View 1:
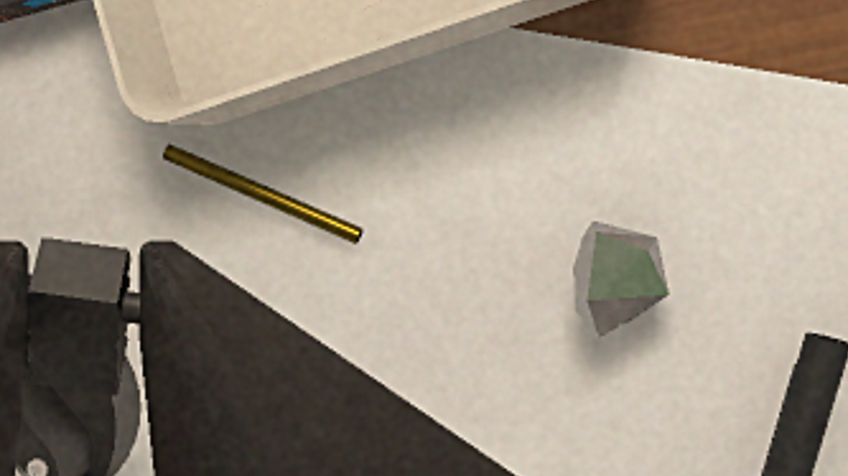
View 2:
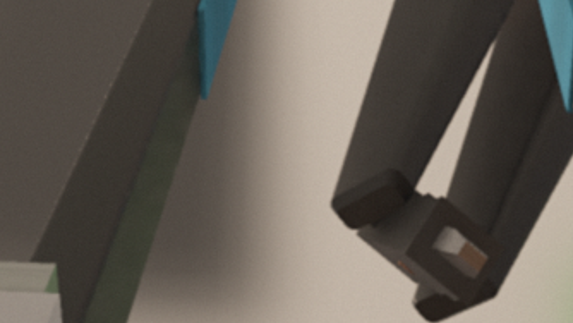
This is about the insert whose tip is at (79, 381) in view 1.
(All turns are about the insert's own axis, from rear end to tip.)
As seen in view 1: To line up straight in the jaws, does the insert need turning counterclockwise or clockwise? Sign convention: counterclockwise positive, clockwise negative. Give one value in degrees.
10

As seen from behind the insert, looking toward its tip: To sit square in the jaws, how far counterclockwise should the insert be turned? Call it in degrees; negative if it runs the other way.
10

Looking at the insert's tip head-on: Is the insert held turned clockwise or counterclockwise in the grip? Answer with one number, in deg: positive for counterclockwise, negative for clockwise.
10
